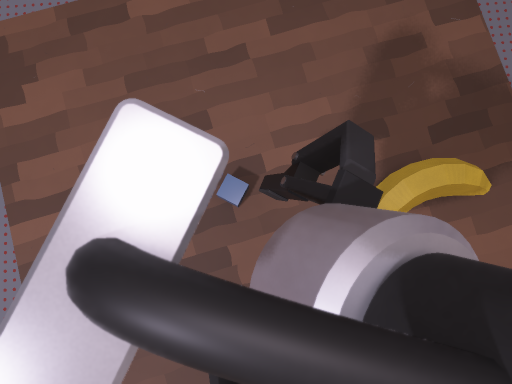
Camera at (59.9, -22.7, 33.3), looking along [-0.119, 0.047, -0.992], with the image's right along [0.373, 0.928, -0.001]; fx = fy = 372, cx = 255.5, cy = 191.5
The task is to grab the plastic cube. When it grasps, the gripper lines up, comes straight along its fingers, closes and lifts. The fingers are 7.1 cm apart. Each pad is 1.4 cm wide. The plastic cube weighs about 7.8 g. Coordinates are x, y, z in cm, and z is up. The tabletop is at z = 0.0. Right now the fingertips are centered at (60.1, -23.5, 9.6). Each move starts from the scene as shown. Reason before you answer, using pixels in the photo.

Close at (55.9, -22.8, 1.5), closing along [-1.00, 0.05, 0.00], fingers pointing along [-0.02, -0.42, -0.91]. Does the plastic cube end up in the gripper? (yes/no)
Open fingertips: (225, 158) and (251, 235)
Their height above the table: 1.5 cm
Way in: clear.
The fingers overlap it by 1.0 cm from their tips.
Width at the pads: 2.8 cm
Once gripped, the pads press on it head-on.
Weight: about 7.8 g
Center of mass: (233, 190)
The pads can hold that.
Answer: yes

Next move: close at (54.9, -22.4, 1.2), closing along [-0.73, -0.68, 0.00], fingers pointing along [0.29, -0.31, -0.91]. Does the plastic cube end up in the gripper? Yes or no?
Open fingertips: (201, 167) and (274, 201)
Their height above the table: 1.2 cm
Way in: clear.
The fingers overlap it by 1.0 cm from their tips.
Width at the pads: 2.0 cm
Once gripped, the pads press on it head-on.
Weight: about 7.8 g
Center of mass: (233, 190)
The pads can hold that.
Answer: Yes

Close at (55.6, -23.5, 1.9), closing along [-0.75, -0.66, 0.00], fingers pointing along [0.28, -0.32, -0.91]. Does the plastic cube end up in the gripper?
Open fingertips: (191, 176) and (265, 214)
Their height above the table: 1.9 cm
Way in: clear.
The fingers overlap it by 0.5 cm from their tips.
Width at the pads: 1.9 cm
Once gripped, the pads press on it head-on.
Weight: about 7.8 g
Center of mass: (233, 190)
The pads can hold that.
Answer: Yes

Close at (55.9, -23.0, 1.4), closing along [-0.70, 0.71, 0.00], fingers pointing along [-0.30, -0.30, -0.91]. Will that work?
Open fingertips: (218, 235) and (251, 160)
Their height above the table: 1.4 cm
Way in: clear.
The fingers overlap it by 0.9 cm from their tips.
Width at the pads: 2.1 cm
Once gripped, the pads press on it head-on.
Weight: about 7.8 g
Center of mass: (233, 190)
The pads can hold that.
Answer: Yes.

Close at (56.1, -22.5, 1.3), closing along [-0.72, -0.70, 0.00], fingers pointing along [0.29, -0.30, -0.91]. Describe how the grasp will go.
Open fingertips: (204, 181) and (279, 214)
Their height above the table: 1.3 cm
Way in: clear.
The fingers overlap it by 1.1 cm from their tips.
Width at the pads: 2.1 cm
Once gripped, the pads press on it head-on.
Weight: about 7.8 g
Center of mass: (233, 190)
The pads can hold that.
Answer: It's held firmly, and lifts cleanly.
